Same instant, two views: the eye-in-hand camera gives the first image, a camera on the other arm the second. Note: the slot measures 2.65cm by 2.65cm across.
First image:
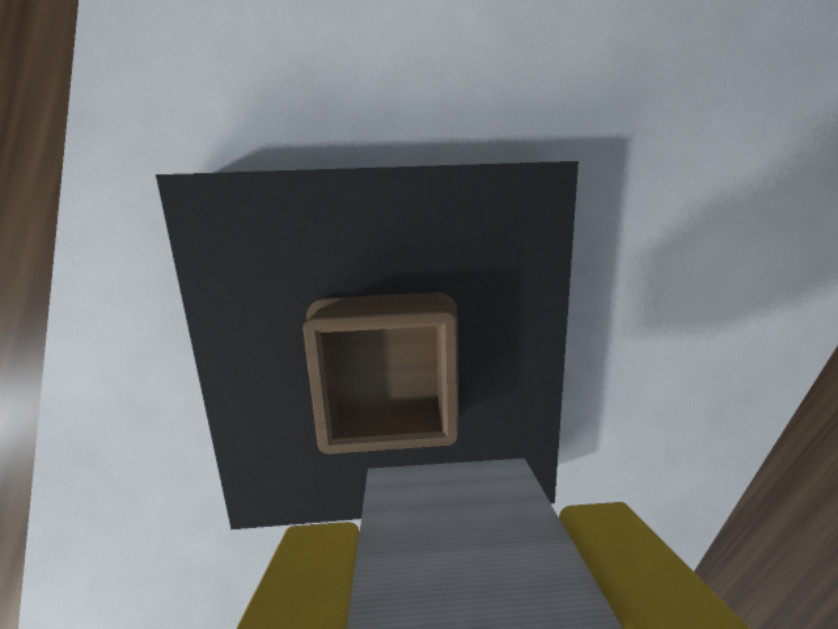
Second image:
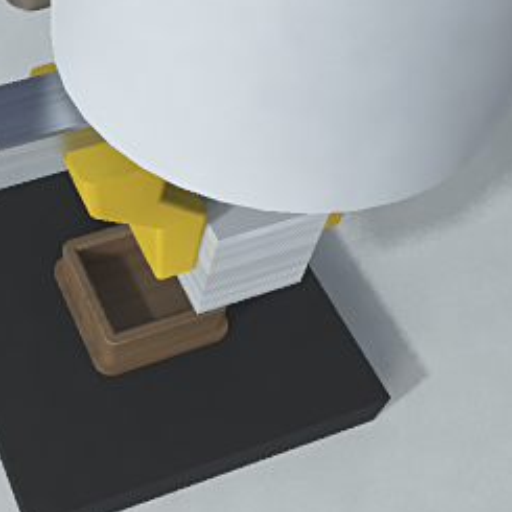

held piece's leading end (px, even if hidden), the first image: (447, 524)
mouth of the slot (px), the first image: (384, 386)
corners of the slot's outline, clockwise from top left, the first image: (319, 333), (441, 327), (443, 433), (332, 441)
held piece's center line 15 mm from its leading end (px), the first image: (463, 620)
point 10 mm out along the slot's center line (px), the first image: (383, 408)
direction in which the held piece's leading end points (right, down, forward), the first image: [-0.06, -0.22, 0.97]
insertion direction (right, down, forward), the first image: [-0.06, -0.24, 0.97]
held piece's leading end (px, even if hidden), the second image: (223, 256)
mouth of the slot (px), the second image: (144, 273)
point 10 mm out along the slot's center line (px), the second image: (148, 251)
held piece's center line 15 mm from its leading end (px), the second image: (235, 216)
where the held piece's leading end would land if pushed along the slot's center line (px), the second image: (206, 309)
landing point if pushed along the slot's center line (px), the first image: (433, 441)

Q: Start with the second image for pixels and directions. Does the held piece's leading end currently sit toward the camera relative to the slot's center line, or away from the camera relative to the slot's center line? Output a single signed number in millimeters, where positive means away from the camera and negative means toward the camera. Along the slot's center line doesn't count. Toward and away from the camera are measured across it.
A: -6.0

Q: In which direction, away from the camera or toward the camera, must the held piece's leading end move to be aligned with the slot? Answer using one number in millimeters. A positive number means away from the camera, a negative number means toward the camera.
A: 6.0

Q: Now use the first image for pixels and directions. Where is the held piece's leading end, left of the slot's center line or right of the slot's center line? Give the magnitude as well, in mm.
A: right, 10.4 mm

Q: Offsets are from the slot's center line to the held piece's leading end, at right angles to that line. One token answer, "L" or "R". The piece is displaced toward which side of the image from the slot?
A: R
